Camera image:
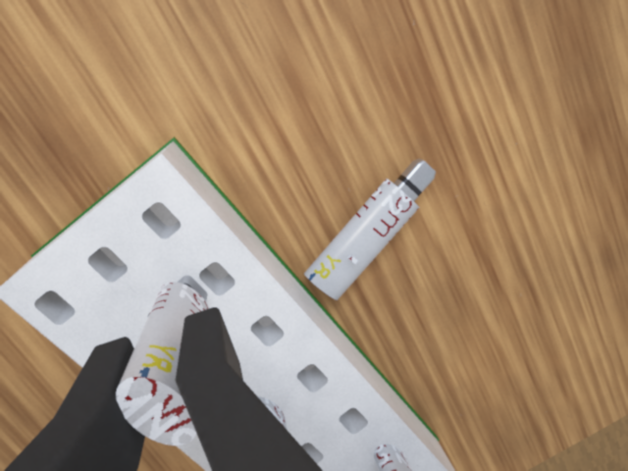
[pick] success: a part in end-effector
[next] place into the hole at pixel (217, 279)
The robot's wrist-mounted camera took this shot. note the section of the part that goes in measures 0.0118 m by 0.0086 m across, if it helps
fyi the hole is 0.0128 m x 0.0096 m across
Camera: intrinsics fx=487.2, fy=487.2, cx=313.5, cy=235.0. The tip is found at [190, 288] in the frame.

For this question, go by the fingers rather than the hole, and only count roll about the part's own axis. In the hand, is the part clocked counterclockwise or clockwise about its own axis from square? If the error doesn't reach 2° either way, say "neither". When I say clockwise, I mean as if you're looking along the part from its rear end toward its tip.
Counterclockwise
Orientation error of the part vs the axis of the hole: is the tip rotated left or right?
Right
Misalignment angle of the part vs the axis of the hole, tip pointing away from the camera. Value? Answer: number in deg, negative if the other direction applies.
2
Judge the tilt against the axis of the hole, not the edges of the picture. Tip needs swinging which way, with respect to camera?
Toward the camera.
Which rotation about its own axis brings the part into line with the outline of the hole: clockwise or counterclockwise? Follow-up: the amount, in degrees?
Clockwise, 2°
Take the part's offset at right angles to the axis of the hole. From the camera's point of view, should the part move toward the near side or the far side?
Toward the near side.
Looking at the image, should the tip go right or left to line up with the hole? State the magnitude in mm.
Right, 9.3 mm
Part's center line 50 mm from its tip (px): [173, 354]
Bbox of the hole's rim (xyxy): [196, 259, 238, 298]
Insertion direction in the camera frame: [-0.17, -0.29, 0.94]
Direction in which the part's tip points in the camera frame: [-0.14, -0.26, 0.95]
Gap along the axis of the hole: 1.6 mm
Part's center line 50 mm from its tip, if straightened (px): [178, 359]
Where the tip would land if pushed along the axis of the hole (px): [191, 287]
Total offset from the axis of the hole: 10.2 mm
